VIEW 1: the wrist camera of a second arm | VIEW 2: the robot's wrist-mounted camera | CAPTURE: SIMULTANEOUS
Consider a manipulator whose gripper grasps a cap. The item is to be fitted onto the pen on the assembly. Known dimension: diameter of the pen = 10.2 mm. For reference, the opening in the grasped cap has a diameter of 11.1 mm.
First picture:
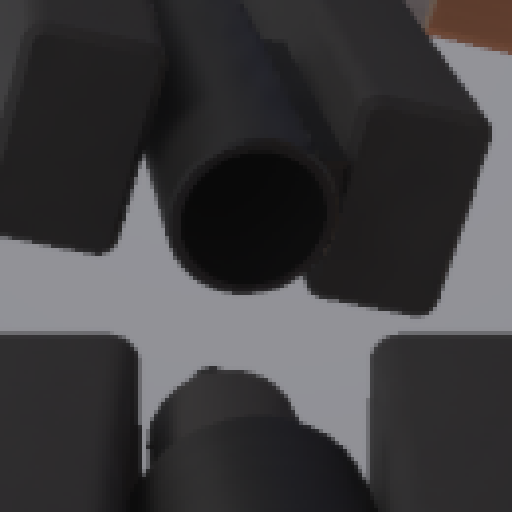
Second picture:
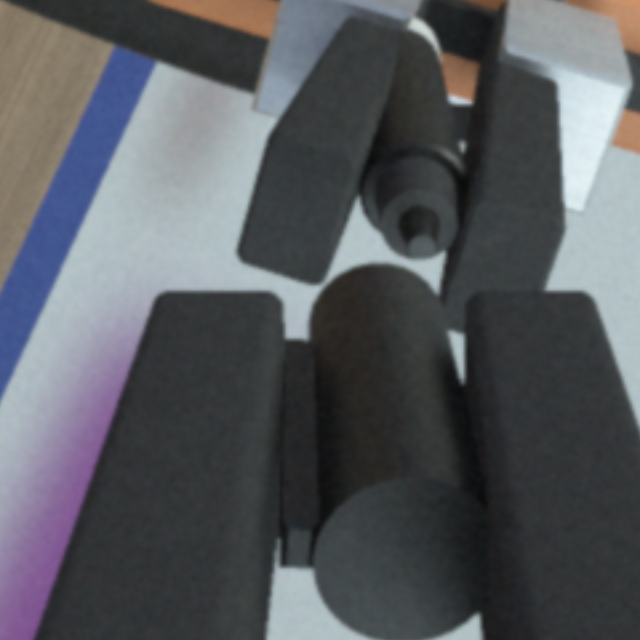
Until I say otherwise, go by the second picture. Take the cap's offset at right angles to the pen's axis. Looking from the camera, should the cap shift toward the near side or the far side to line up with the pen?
Far side
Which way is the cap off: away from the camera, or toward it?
toward
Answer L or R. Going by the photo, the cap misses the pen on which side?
L
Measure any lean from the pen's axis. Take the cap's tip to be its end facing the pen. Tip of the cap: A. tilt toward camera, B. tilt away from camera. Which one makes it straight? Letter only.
A
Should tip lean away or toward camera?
toward
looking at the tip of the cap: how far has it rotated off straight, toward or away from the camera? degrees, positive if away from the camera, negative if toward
+2.4°
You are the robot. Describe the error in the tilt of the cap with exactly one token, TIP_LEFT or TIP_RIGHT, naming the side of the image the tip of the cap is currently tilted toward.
TIP_LEFT
